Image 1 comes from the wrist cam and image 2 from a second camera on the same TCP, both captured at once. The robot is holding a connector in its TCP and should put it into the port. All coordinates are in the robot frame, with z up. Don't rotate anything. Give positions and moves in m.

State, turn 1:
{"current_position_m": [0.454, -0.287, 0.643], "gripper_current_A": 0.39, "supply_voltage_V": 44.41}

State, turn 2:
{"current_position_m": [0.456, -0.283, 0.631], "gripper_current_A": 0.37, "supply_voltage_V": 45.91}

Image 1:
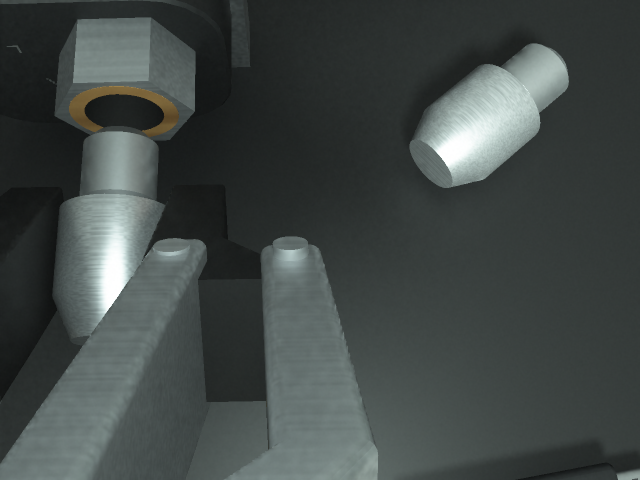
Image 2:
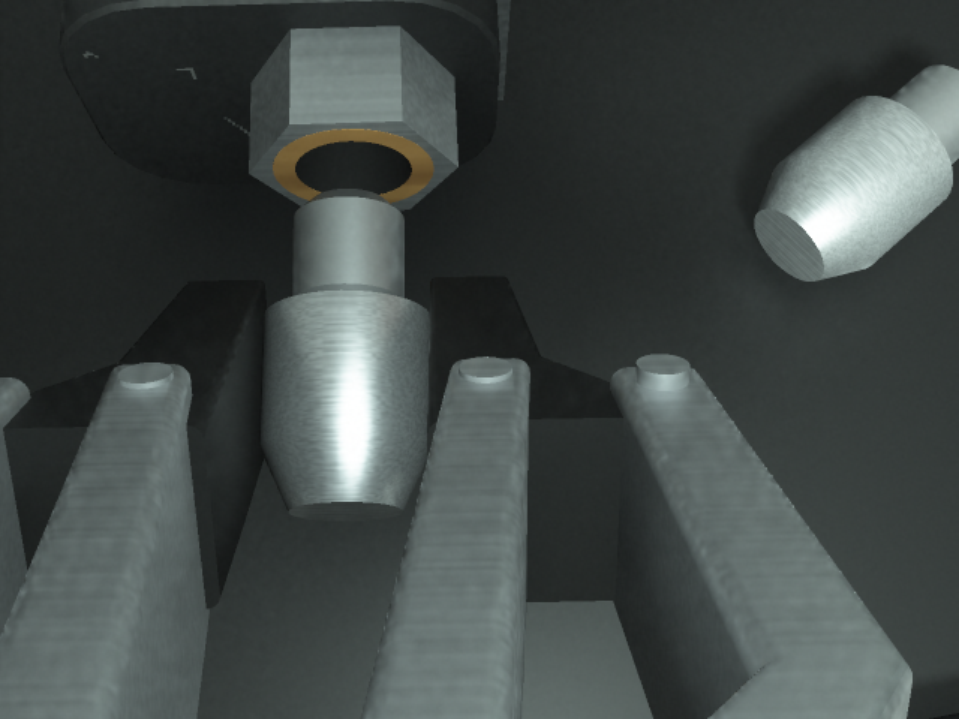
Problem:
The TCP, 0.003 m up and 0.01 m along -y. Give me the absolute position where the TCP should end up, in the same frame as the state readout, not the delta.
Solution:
[0.456, -0.293, 0.634]
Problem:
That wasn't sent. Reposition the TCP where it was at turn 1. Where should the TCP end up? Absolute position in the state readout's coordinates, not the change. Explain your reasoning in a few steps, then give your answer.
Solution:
Now at [0.456, -0.283, 0.631]
Move by [-0.002, -0.004, 0.012]
x: 0.456 - 0.002 = 0.454
y: -0.283 - 0.004 = -0.287
z: 0.631 + 0.012 = 0.643
Answer: [0.454, -0.287, 0.643]
